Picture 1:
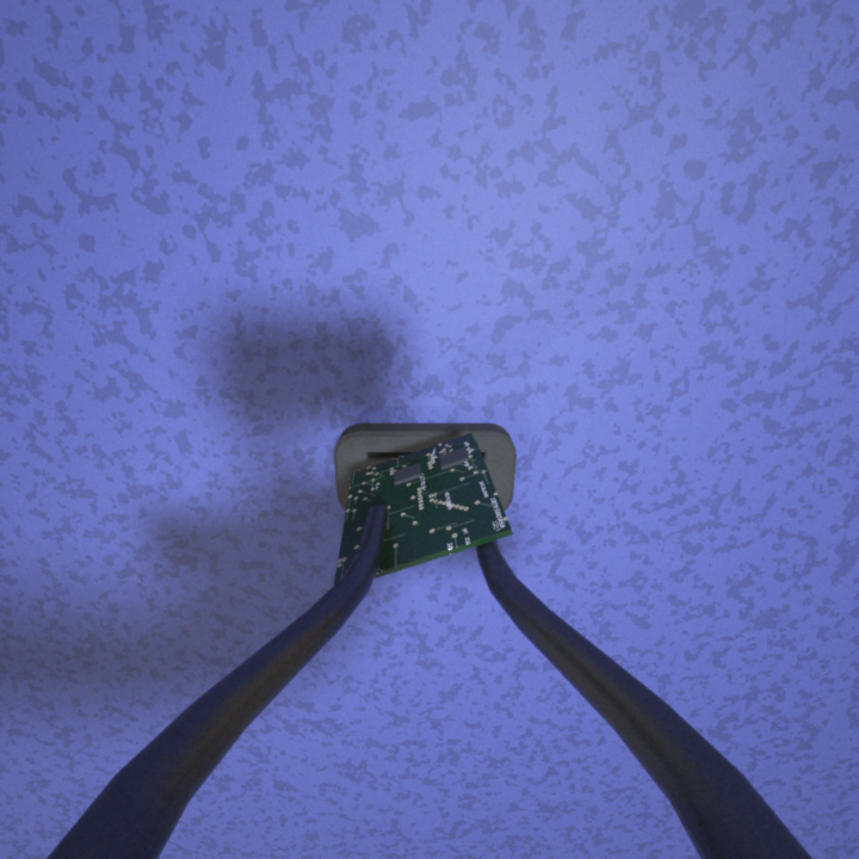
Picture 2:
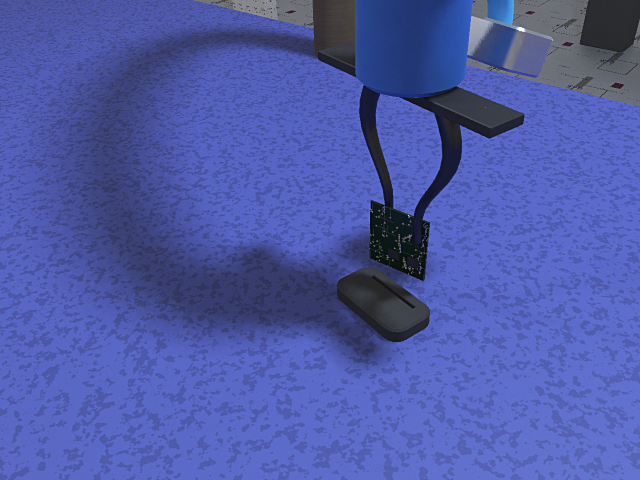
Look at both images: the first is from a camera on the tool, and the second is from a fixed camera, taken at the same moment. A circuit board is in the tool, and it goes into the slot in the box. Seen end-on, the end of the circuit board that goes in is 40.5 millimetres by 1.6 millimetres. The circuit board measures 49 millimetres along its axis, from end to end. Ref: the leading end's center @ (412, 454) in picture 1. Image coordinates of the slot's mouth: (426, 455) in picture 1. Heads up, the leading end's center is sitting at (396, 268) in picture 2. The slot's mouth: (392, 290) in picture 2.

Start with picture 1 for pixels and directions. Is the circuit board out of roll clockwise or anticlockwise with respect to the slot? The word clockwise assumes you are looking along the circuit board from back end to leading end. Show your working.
Across its leading end, its midline runs from (353, 474) to (473, 433)
Matched to the slot, that would run from (348, 456) to (475, 452)
So it's rolled about 19° anticlockwise
Answer: anticlockwise
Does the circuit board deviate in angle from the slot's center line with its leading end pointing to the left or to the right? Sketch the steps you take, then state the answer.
Leading end at (412, 454)
30 mm back along its center line: (417, 510)
If it were straight, that would be at (408, 504)
The difference has a component of 9.5 px to the right
At about 3.95 px/mm, that's 9.5 / 3.95 = 2.4 mm
Its back end leans asin(2.4 / 30) = 5° that way, so its leading end points to the left
Answer: left
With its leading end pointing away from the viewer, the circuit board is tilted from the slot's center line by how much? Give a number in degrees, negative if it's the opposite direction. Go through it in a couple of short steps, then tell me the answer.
If it were straight, the circuit board would be seen about 25° from end-on
It's seen about 28° from end-on
Its back end leans 28 - 25 = 3° away from the viewer, so its leading end points toward the viewer
Answer: -3
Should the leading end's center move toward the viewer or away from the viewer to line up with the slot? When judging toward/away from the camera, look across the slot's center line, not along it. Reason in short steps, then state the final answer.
Picture 1: leading end at (412, 454), slot at (426, 455)
Picture 2: leading end at (396, 268), slot at (392, 290)
Let g be the gap along the axis, d the offset away from picture 1's camera, and s the offset to the right in picture 1
s ≈ -4.4 mm
In picture 1 it looks -0.4 mm out along the axis: 0.42 g + 0.91 d + 0.03 s = -0.4
In picture 2 it looks 14.5 mm out along the axis: 0.76 g - 0.41 d - 0.5 s = 14.5
Solving: g = 12.8 mm, d = -6.2 mm
Answer: away
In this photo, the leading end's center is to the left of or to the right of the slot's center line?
left
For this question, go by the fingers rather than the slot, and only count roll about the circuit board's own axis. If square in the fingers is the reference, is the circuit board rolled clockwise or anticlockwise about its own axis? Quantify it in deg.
anticlockwise, 19°
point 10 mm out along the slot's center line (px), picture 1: (425, 468)
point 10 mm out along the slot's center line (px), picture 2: (393, 279)
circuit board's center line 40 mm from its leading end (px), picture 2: (399, 222)
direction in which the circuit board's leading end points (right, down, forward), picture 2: [0.03, 0.75, 0.66]
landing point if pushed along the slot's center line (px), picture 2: (395, 283)
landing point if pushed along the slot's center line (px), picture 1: (414, 438)
